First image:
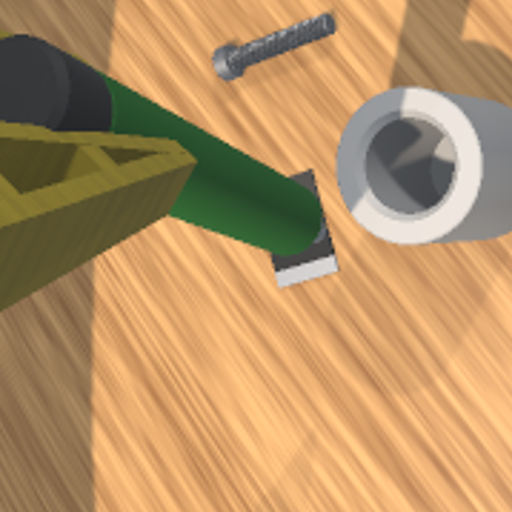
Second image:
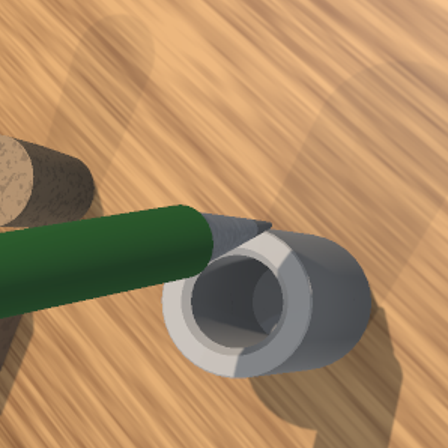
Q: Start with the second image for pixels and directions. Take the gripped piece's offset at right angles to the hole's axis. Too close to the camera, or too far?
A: Too close.
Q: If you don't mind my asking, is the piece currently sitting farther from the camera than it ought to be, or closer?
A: closer
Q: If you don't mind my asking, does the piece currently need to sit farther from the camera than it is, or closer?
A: farther
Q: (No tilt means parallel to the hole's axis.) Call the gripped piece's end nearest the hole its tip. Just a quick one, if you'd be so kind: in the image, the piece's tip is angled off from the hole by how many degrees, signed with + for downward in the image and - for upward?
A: -10°
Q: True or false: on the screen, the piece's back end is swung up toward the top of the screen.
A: False
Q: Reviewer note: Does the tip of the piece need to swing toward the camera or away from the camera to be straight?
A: The tip needs to swing 12° away from the camera.
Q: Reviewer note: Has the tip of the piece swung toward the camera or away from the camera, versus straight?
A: The tip has swung 12° toward the camera.
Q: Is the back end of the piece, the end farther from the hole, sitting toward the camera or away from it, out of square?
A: Away from it
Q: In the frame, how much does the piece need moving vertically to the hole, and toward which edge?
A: 16.2 mm, toward the bottom edge
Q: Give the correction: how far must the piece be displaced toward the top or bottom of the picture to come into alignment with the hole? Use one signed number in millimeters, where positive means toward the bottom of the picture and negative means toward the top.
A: +16.2 mm
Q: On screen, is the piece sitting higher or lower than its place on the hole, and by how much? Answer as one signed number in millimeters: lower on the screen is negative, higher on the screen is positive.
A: +16.2 mm
